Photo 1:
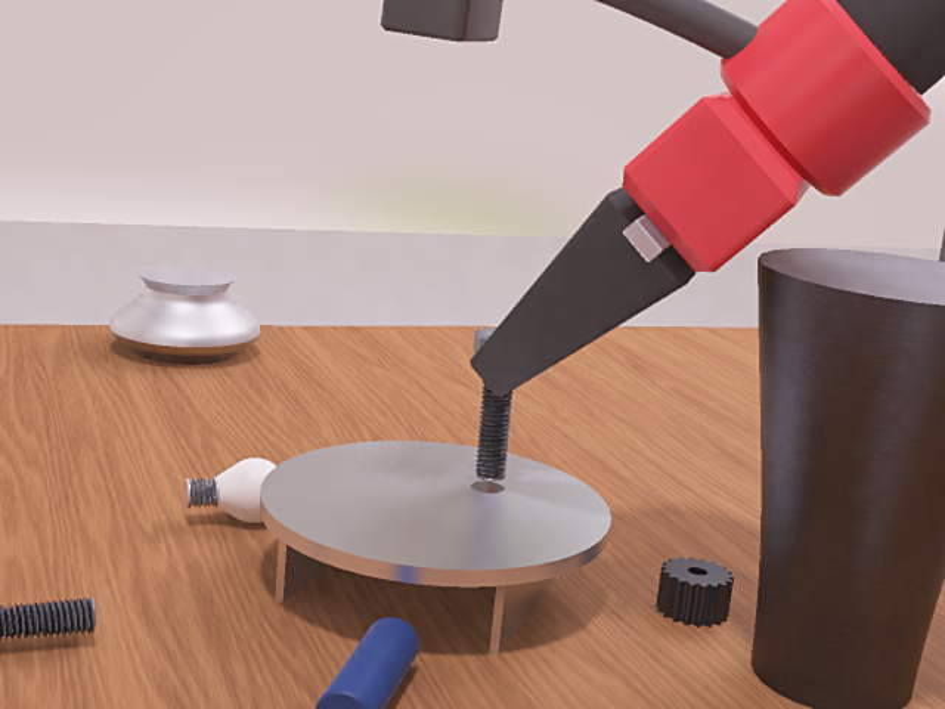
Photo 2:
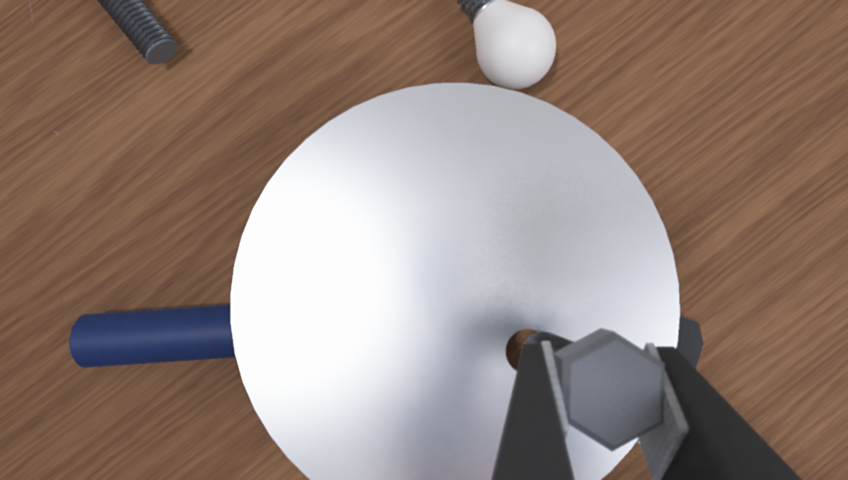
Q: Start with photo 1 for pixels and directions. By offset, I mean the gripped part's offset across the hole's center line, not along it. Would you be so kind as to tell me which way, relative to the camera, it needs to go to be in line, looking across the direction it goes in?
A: Toward the camera
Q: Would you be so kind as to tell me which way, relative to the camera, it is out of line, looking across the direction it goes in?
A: Away from the camera
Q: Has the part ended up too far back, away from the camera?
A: Yes
